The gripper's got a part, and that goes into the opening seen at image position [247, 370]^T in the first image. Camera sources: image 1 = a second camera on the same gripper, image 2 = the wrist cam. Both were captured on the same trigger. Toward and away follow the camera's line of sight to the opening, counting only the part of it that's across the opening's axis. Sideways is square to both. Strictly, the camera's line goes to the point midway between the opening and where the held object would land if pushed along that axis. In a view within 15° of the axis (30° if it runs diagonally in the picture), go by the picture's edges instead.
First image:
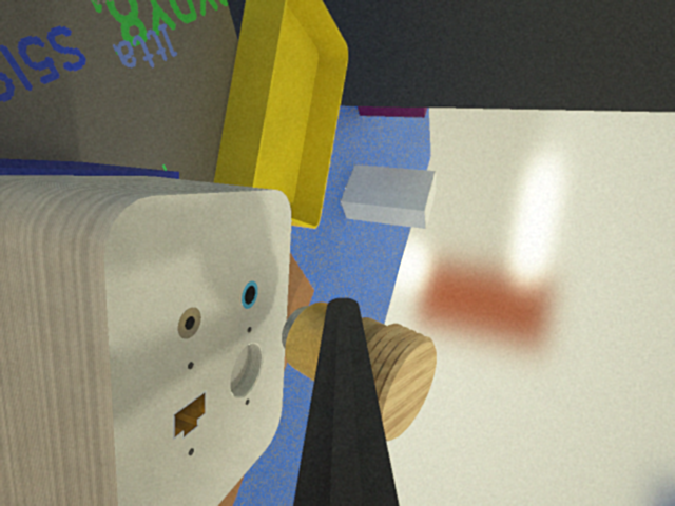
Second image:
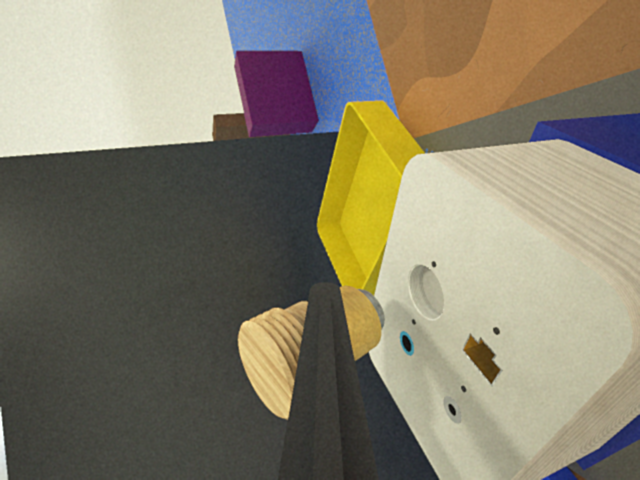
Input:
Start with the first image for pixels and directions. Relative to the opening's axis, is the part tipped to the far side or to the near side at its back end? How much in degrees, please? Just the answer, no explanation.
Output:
Near side, 14°
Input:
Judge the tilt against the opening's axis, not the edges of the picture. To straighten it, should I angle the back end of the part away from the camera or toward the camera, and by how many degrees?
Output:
Away from the camera, 14 degrees
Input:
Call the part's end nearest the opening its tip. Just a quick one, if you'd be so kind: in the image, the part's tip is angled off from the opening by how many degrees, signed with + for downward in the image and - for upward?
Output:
-12°
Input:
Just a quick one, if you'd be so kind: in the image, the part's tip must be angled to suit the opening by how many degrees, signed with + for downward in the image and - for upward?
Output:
+12°
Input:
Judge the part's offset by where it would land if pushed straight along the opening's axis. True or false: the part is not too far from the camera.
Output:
False
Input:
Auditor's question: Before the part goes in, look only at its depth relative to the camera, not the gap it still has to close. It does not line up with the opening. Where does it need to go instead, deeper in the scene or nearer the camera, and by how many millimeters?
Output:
Nearer the camera, 1.0 mm
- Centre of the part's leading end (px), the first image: (299, 328)
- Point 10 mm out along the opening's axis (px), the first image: (272, 377)
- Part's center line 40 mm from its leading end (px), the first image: (394, 381)
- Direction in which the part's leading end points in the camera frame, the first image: [-0.75, -0.26, 0.60]
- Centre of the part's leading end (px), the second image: (367, 310)
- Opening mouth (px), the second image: (424, 292)
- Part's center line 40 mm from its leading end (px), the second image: (278, 362)
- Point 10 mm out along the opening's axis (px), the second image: (399, 298)
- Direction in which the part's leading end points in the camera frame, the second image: [0.76, -0.29, 0.59]
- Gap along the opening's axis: 14.2 mm
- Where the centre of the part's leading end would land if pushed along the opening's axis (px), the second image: (399, 302)
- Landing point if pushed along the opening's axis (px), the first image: (265, 320)
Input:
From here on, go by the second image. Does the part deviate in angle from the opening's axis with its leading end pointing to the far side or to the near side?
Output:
Far side
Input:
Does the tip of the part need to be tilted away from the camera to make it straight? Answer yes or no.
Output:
no
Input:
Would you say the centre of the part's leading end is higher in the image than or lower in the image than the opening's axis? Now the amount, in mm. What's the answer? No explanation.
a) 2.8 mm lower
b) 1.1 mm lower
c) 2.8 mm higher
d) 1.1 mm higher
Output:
b
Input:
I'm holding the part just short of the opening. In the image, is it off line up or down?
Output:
down
